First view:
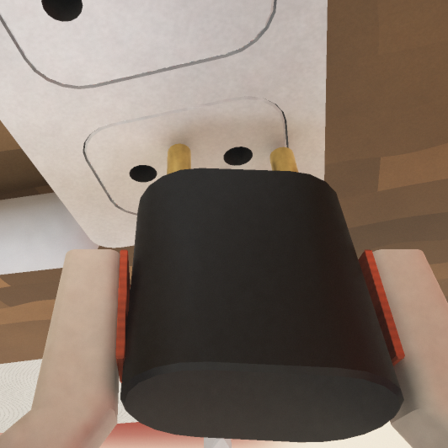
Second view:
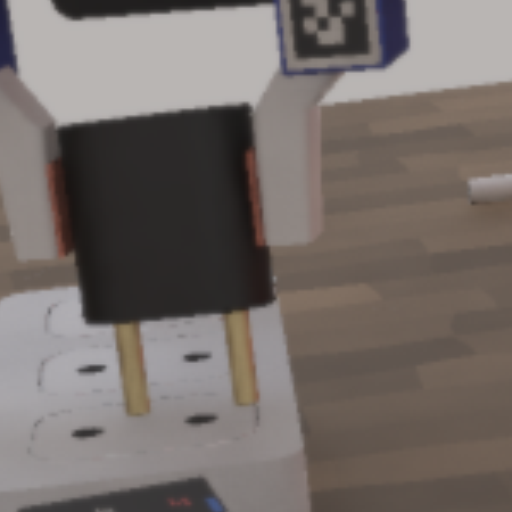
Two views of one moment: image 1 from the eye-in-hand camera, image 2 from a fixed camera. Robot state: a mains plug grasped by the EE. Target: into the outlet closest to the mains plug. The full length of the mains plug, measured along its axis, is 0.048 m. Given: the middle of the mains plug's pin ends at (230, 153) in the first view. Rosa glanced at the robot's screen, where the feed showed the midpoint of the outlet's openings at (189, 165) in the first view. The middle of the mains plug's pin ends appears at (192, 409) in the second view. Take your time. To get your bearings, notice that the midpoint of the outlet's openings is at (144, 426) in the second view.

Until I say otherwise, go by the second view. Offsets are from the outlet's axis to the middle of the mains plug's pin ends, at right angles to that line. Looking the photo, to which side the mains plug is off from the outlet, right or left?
Right

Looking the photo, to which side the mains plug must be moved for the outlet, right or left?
Left

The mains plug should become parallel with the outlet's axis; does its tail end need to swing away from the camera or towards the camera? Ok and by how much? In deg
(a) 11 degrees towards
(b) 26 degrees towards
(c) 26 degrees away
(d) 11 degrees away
a

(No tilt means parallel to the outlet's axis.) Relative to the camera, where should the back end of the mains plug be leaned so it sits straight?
Toward the camera

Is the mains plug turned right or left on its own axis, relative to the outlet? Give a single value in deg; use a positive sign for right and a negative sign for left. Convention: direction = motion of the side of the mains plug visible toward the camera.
-16

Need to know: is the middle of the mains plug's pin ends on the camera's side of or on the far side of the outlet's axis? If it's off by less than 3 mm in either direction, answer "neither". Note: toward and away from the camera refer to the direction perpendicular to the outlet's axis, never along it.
neither
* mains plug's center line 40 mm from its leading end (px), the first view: (251, 347)
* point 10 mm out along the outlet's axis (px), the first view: (192, 207)
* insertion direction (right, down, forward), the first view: [-0.01, -0.82, 0.57]
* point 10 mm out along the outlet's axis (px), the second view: (136, 367)
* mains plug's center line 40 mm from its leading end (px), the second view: (160, 164)
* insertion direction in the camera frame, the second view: [0.10, 0.90, 0.43]
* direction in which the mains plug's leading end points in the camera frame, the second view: [0.11, 0.96, 0.25]
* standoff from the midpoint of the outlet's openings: 1.0 mm
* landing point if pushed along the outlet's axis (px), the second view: (193, 415)
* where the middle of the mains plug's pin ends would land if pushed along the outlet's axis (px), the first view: (229, 148)

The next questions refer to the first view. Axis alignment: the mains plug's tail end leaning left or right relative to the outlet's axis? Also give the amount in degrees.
left, 1 degree
